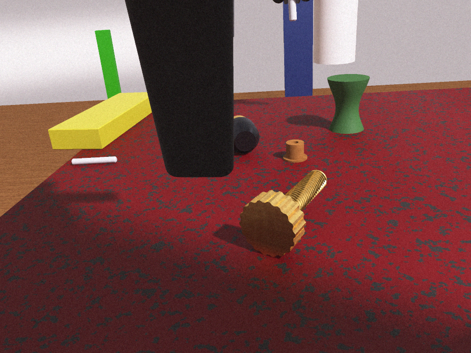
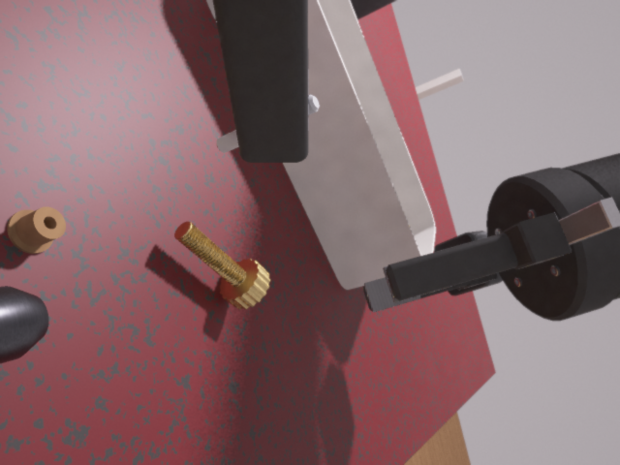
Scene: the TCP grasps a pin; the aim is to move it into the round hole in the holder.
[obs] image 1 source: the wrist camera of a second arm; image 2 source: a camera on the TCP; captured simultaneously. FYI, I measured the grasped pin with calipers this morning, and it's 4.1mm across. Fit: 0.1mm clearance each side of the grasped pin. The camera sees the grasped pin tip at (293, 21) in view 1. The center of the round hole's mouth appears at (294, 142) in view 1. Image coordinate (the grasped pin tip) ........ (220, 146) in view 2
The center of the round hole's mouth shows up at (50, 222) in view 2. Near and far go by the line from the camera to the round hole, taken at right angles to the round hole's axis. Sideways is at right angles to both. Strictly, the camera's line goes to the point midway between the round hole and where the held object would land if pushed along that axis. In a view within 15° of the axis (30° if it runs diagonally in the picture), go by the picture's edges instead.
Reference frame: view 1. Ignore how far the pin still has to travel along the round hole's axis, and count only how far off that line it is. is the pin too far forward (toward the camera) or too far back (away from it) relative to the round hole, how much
too far forward, 1 mm

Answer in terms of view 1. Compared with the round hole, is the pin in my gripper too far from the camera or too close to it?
It's too close to the camera.

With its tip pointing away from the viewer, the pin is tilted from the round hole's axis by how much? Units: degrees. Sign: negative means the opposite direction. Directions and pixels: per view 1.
-3
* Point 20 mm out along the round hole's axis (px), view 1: (294, 109)
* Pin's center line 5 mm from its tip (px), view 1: (292, 11)
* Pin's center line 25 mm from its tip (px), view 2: (300, 109)
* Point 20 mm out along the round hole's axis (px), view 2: (91, 203)
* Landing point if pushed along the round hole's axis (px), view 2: (52, 223)
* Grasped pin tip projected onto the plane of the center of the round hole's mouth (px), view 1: (294, 142)

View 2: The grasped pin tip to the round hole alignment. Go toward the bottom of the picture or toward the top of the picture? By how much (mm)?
Up, 1 mm

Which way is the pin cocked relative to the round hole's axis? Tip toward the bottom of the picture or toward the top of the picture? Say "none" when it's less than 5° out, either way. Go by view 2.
none

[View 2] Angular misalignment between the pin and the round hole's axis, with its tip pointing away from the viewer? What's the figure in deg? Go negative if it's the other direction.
4

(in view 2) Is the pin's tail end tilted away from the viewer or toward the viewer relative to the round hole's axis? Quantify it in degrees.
Toward, 4°
